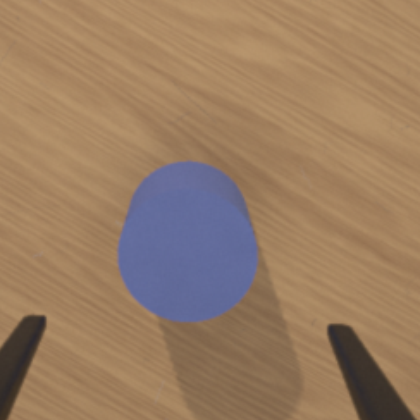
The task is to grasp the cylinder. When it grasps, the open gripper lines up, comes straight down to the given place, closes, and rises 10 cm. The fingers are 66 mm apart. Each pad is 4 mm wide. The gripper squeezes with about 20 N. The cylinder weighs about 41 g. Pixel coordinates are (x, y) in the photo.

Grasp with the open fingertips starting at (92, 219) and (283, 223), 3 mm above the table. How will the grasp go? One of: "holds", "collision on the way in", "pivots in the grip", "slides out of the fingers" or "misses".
holds
